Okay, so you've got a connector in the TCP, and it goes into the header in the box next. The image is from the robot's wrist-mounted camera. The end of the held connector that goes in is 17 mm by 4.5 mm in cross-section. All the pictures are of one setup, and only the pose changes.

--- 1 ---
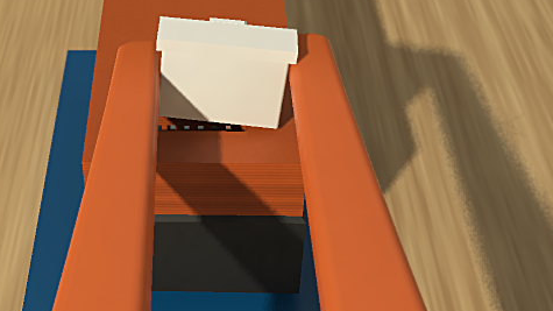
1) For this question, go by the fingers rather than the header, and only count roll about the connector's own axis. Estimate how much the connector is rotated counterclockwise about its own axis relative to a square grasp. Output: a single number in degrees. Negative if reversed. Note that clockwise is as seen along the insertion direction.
-4
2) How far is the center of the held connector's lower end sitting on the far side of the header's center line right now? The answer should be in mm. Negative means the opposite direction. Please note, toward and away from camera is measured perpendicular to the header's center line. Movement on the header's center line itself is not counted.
0

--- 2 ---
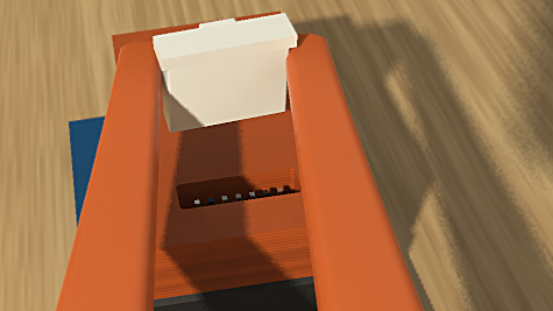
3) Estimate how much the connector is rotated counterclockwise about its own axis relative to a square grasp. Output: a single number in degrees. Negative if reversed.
14
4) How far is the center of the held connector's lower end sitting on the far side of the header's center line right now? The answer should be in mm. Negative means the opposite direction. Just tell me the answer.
7

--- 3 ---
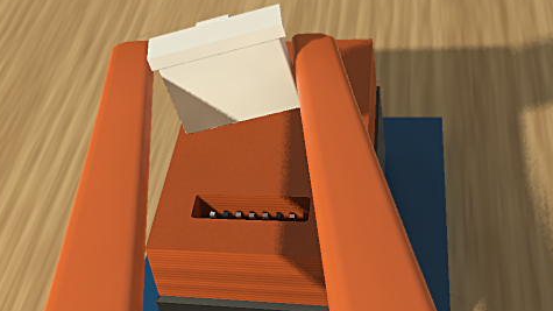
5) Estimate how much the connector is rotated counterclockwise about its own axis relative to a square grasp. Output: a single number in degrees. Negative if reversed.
-1
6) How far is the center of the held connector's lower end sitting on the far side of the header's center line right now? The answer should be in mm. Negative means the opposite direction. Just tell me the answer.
3

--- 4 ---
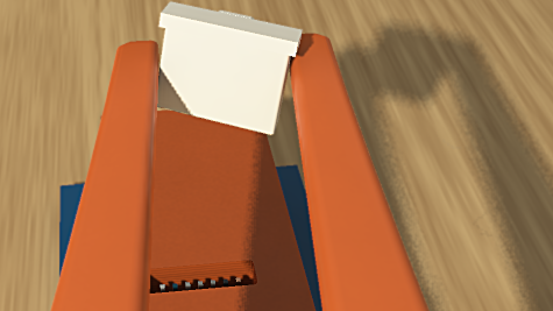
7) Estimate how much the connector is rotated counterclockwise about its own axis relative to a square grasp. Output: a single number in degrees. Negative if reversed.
-13
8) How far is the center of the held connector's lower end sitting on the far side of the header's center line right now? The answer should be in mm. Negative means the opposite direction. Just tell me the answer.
3

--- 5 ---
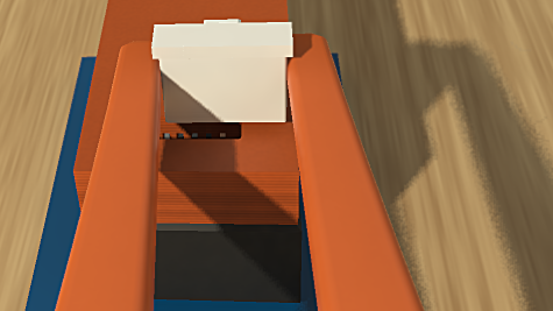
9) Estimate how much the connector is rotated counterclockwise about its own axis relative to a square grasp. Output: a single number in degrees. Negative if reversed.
-3
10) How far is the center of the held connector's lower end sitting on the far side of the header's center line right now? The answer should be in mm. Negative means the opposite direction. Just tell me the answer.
1
